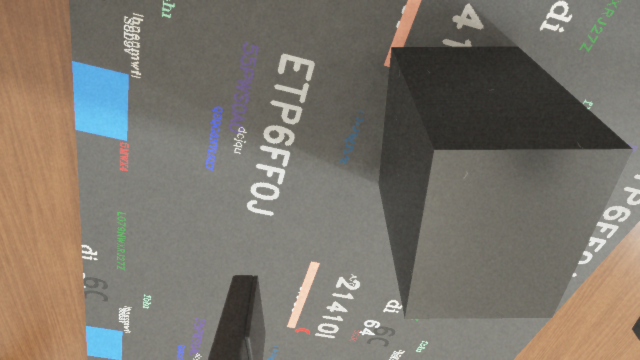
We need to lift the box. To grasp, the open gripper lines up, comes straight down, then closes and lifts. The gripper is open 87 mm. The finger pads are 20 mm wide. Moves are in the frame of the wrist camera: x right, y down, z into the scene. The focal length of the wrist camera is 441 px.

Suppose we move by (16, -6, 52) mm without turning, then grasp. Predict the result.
It's held firmly, and lifts cleanly.

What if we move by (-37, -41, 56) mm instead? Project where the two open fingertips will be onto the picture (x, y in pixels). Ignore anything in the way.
(176, 143) and (424, 139)
